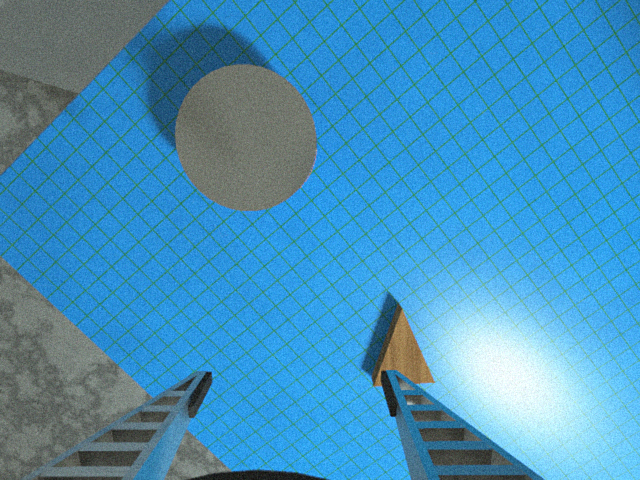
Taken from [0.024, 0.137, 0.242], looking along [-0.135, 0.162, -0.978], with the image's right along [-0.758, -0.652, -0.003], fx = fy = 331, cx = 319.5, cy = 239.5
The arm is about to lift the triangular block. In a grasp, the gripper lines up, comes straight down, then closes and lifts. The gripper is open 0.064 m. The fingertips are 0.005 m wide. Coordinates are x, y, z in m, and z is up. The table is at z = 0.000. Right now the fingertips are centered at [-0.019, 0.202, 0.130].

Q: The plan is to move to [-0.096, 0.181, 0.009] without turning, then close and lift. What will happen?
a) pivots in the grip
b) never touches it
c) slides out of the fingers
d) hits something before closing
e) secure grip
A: e

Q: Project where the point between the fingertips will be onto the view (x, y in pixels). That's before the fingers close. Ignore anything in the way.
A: [403, 319]

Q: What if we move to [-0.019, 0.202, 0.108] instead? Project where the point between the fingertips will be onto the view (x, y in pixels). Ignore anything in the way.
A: [300, 346]

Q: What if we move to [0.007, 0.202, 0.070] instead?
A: [268, 281]

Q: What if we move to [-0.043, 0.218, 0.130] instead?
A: [316, 437]

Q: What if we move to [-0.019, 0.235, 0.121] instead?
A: [247, 416]
